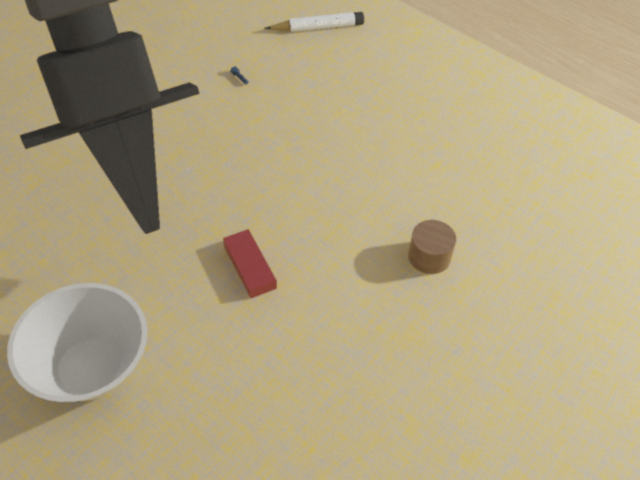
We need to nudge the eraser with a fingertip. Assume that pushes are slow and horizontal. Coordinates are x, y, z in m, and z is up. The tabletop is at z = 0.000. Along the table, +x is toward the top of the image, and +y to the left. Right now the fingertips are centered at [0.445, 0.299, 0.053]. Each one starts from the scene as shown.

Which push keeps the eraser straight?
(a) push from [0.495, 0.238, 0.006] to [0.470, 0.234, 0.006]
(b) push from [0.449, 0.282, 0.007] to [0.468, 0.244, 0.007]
(a)
